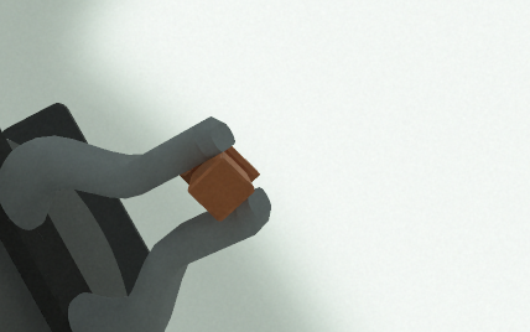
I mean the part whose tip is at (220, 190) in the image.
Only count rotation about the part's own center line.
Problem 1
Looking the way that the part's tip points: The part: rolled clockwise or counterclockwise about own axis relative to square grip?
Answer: clockwise

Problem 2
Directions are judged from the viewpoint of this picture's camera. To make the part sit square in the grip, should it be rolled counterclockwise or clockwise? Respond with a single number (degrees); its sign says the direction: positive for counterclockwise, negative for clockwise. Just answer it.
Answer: -16

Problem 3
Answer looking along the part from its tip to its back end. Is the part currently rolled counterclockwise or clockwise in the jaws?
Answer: counterclockwise
